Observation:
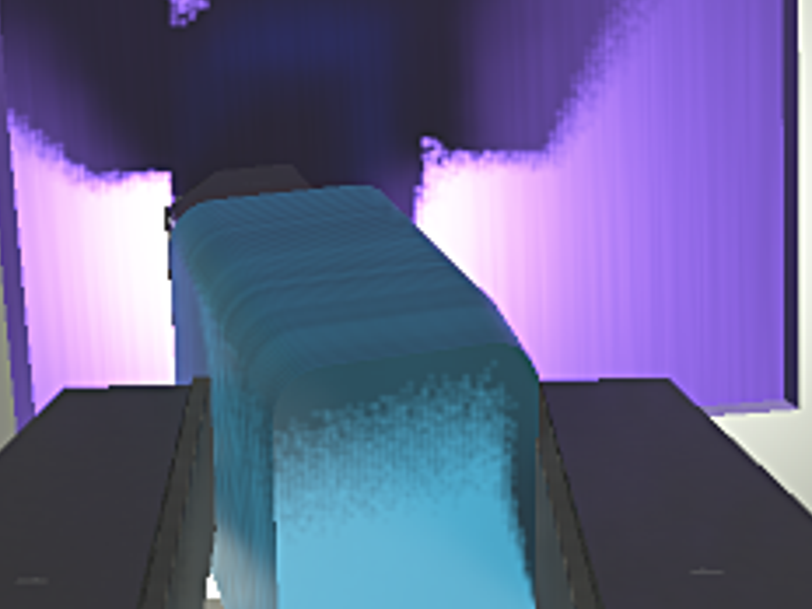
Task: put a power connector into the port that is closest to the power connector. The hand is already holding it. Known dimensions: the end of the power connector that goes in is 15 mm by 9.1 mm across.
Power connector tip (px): [232, 267]
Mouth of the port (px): [233, 272]
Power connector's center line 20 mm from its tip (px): [302, 375]
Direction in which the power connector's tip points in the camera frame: [-0.28, -0.16, 0.95]
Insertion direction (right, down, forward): [-0.06, -0.18, 0.98]
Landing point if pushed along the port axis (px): [232, 261]
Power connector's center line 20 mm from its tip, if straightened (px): [231, 383]
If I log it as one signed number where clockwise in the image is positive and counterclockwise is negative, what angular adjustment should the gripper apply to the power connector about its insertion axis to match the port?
-1.9°
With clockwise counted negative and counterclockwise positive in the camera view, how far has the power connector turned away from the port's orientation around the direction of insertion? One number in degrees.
-1.9°
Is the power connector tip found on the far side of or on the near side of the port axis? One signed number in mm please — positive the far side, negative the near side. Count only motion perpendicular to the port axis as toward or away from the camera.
-1
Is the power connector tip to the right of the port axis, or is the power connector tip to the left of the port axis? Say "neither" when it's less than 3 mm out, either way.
neither
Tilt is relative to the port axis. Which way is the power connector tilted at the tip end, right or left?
Left
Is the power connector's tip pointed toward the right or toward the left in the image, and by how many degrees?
Toward the left, 12.5°
